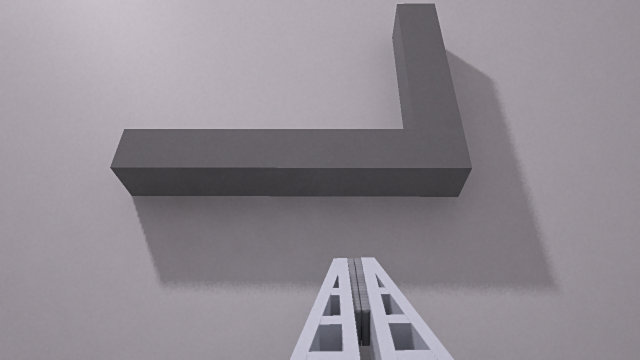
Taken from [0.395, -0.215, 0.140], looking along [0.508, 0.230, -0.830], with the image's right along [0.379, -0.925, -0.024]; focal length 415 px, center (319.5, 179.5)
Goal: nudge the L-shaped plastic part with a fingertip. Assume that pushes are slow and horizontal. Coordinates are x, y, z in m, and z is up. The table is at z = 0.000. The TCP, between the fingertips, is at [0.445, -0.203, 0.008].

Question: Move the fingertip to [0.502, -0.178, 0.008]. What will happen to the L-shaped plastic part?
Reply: It slides along with almost no turn.
